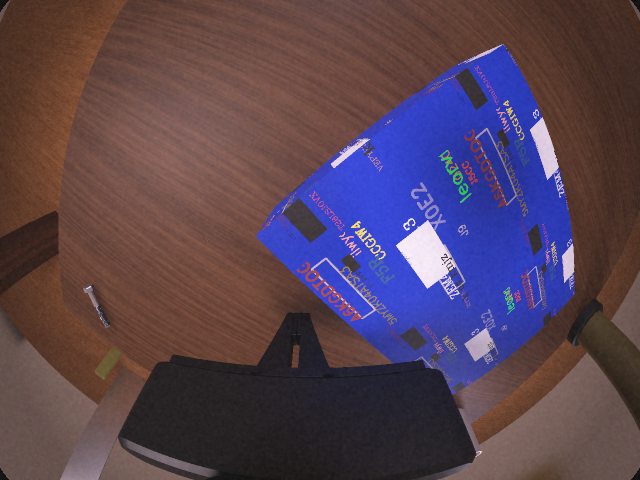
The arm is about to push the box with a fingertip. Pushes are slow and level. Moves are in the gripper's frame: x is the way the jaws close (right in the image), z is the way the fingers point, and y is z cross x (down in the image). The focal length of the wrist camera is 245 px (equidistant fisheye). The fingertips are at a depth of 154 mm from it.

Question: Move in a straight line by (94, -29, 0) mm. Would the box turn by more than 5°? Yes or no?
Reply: No

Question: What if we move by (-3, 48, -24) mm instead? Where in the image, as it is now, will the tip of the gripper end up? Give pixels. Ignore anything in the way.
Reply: (296, 389)
